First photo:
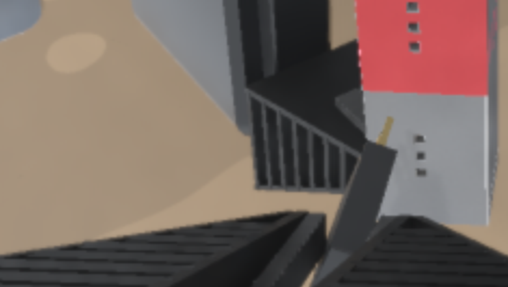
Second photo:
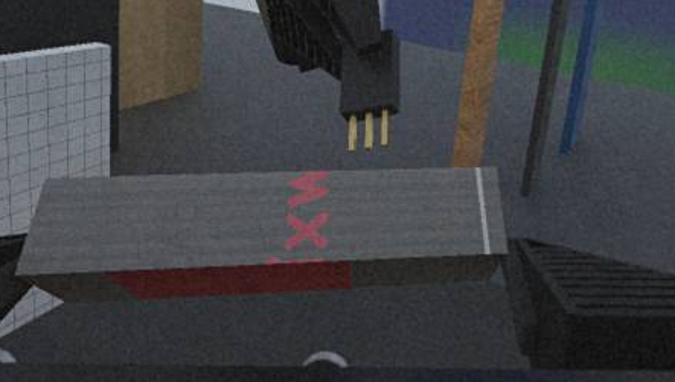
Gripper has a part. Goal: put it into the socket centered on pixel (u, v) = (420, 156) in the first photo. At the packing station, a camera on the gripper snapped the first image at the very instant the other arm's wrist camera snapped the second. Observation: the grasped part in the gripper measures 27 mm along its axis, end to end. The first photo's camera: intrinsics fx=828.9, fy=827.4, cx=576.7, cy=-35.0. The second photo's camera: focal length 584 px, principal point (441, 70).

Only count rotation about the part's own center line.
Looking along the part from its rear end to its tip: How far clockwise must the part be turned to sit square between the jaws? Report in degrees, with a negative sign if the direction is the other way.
-23.3
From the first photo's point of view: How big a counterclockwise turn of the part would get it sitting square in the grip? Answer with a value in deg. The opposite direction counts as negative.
+23.3
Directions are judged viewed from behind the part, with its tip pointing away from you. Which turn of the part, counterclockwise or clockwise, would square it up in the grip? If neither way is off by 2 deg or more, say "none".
counterclockwise
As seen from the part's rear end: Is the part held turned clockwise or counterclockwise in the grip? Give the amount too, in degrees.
clockwise, 23.3 deg
